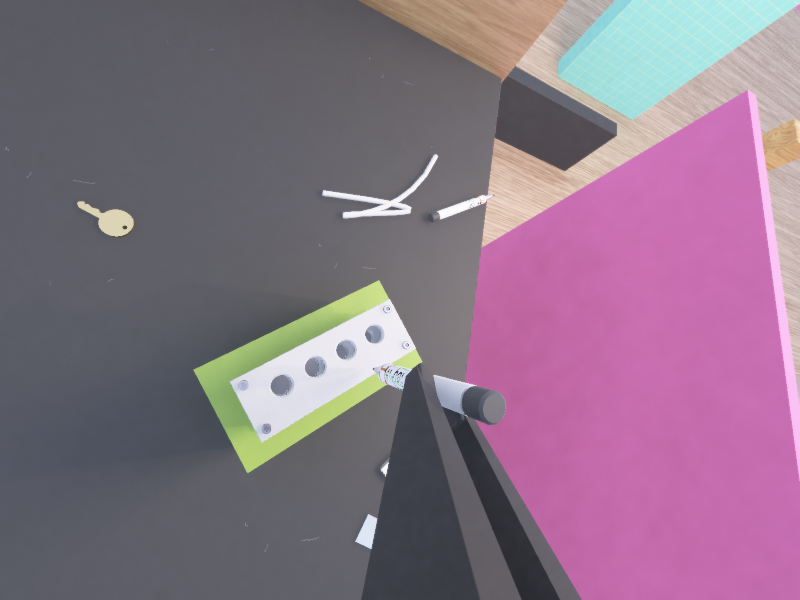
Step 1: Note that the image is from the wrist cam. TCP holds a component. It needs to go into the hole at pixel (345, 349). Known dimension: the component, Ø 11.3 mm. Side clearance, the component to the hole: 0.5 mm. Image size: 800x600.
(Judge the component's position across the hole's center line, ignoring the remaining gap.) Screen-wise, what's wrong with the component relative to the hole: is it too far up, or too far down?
It's too far down on the screen.
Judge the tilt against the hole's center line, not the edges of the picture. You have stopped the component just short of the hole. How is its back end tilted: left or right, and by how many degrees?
Right, 4°
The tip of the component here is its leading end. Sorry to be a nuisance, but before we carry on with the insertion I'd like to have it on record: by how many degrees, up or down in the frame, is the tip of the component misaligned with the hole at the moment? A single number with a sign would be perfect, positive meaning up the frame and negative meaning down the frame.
+7°
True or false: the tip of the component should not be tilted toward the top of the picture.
True
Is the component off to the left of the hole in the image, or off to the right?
It's off to the right.
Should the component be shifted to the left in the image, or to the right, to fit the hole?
It should be shifted to the left.
